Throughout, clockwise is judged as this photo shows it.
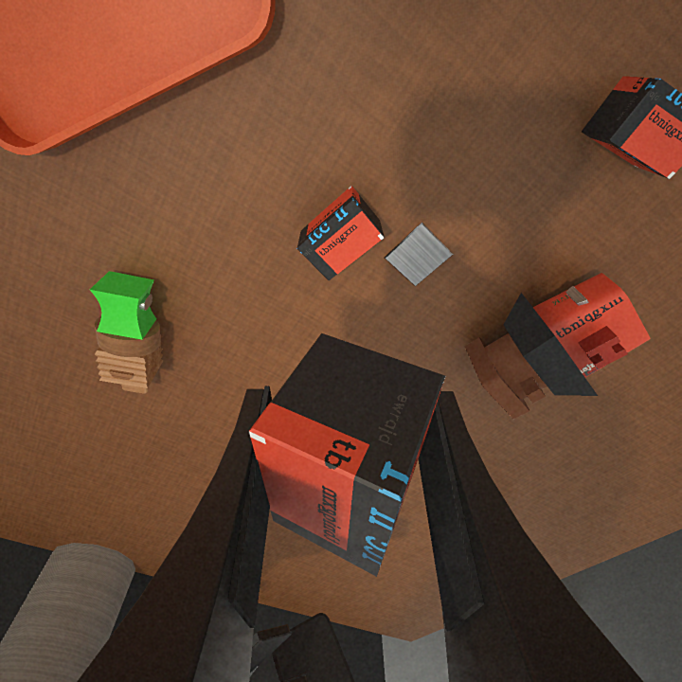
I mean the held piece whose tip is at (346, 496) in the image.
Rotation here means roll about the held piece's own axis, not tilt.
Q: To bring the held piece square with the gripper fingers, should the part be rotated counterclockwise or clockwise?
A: Counterclockwise

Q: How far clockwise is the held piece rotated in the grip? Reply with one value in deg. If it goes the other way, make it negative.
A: 25
